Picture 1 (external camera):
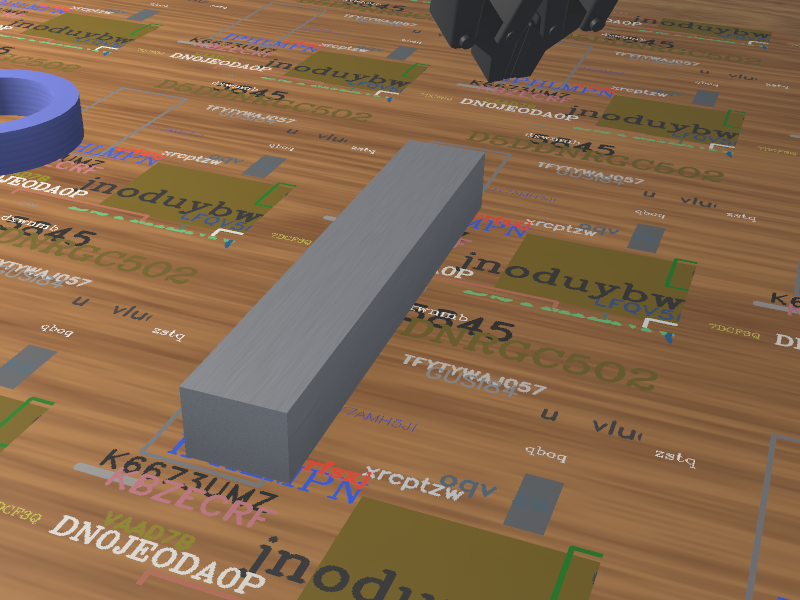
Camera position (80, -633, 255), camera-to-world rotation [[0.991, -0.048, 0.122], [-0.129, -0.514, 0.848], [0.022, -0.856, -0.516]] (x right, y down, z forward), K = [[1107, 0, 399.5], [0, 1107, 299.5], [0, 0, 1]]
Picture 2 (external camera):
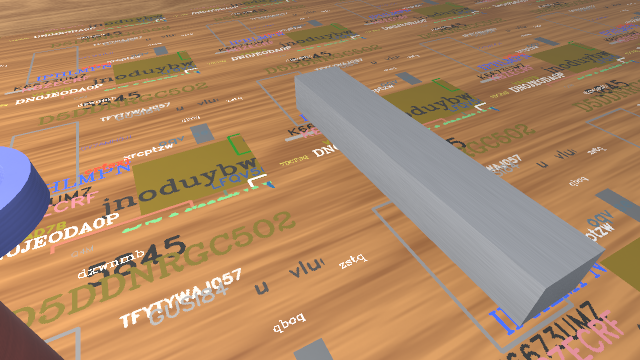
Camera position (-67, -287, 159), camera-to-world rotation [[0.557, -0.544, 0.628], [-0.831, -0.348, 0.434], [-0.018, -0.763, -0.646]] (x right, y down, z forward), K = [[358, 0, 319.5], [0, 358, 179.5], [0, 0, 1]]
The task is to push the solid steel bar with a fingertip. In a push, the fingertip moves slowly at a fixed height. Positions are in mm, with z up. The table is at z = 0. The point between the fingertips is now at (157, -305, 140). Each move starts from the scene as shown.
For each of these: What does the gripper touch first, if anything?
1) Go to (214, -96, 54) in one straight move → Nothing
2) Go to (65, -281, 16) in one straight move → The solid steel bar
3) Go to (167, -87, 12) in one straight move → The solid steel bar
